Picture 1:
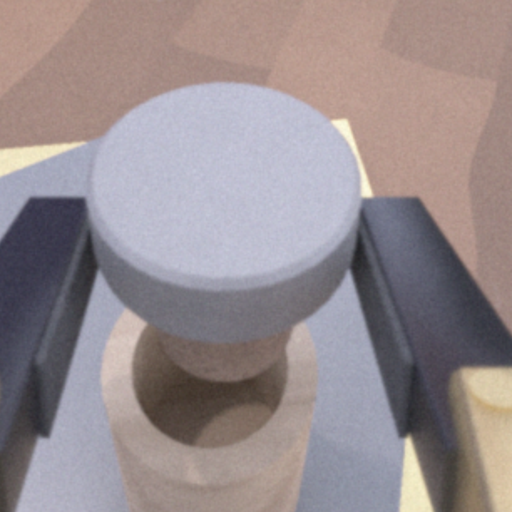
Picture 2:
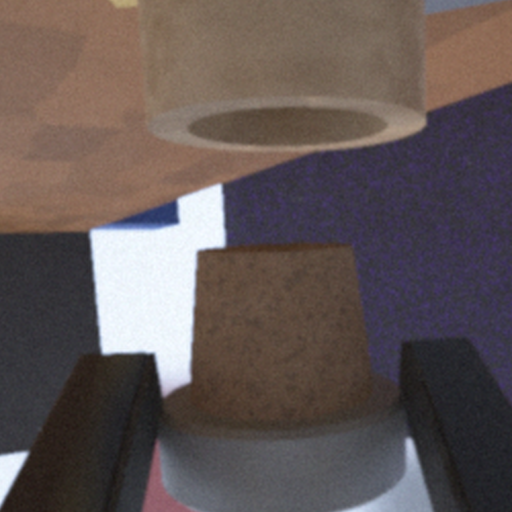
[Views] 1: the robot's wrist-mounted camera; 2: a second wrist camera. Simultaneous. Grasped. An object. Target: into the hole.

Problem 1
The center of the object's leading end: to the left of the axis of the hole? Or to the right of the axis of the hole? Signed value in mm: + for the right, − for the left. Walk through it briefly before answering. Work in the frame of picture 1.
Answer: Leading end at (224, 315), hole at (209, 363)
Gap along the axis ≈ 15.5 mm
Pushed straight in, it lands at (224, 362)
Its miss has a component of 15.0 px to the right
Scale that way ≈ 5.88 px/mm
Offset = 15.0 / 5.88 = 2.6 mm
=> 2.6
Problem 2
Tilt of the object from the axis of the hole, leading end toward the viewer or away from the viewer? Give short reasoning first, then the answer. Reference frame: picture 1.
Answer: If it were straight, the object would be seen about 29° from end-on
It's seen about 33° from end-on
Its rear end leans 33 - 29 = 4° away from the viewer, so its leading end points toward the viewer
=> Toward
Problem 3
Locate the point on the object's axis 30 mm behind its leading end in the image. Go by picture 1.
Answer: (223, 181)
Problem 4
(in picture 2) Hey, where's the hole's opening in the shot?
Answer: (288, 129)
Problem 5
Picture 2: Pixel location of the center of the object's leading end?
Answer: (275, 247)
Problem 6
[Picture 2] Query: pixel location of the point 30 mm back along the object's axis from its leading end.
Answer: (285, 451)
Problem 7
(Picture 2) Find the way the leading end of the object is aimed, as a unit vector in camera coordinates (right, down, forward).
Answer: [-0.03, -0.97, -0.24]
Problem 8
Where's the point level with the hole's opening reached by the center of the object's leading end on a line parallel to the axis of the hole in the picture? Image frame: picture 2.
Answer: (269, 129)
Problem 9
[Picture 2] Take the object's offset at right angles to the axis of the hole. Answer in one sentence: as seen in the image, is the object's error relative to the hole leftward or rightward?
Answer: Its error is leftward.
